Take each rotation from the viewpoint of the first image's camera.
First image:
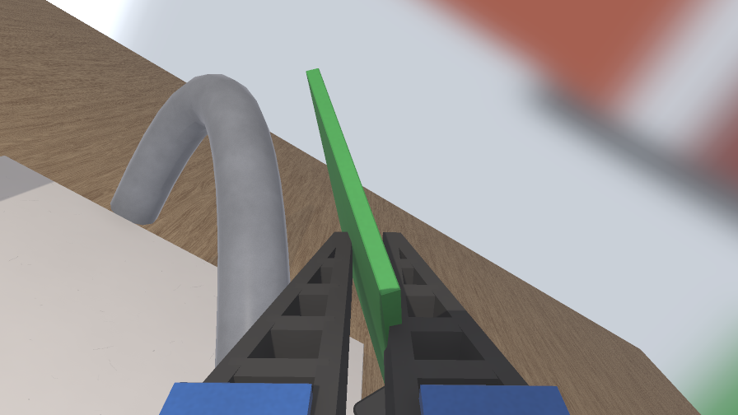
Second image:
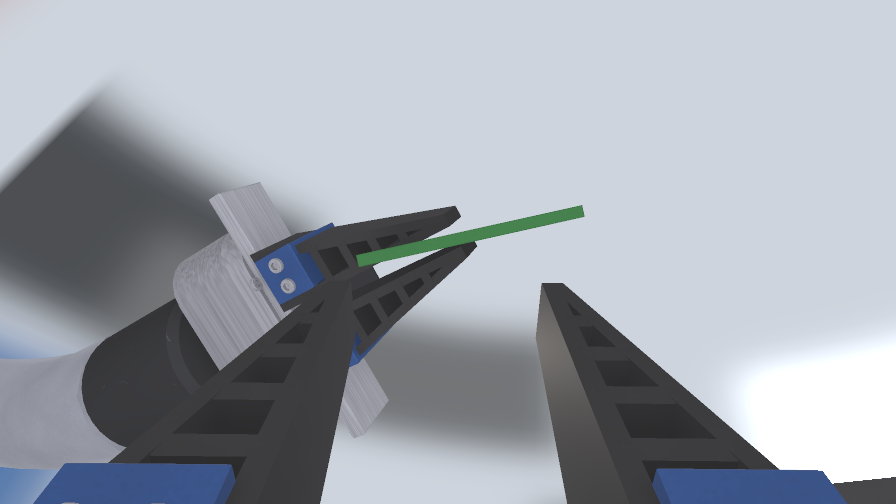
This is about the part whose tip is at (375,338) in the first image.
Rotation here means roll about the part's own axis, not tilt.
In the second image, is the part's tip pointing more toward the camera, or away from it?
toward
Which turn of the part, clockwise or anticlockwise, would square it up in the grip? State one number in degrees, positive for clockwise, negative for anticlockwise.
17
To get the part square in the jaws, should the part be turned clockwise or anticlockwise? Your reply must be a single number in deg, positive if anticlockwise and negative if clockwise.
-17
